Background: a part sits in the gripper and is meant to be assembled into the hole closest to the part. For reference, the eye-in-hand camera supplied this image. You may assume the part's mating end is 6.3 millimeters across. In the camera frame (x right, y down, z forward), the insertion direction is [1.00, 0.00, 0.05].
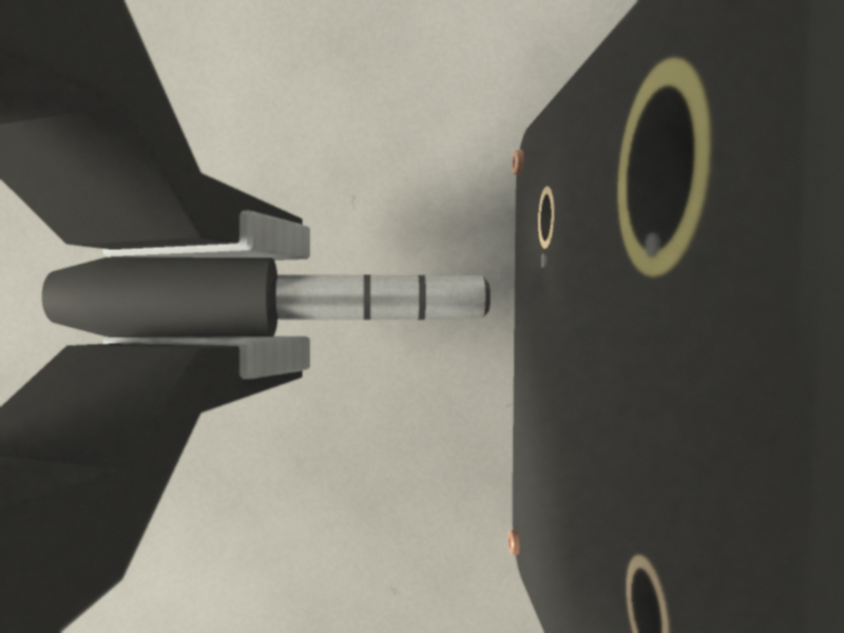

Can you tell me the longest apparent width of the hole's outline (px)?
48

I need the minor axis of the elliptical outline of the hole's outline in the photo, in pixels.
11

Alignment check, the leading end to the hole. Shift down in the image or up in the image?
Up

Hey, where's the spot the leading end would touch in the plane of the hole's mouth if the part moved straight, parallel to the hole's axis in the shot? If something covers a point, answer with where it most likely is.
(549,297)

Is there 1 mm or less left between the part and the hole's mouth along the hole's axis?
No

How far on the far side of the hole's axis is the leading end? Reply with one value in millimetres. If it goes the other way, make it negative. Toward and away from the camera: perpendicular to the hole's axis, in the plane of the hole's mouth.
-3.0

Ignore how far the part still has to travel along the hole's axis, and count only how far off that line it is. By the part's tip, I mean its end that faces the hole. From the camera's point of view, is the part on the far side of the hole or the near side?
The near side

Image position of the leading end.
(487,297)

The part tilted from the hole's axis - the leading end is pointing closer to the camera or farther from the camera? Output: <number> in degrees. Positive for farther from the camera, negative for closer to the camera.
1

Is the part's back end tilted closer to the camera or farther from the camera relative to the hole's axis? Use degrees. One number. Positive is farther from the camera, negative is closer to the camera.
-1

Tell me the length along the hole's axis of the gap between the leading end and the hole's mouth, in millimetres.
8.8

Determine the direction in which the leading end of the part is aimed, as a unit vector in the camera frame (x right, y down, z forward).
[1.00, 0.00, 0.07]

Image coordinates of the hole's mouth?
(545,217)
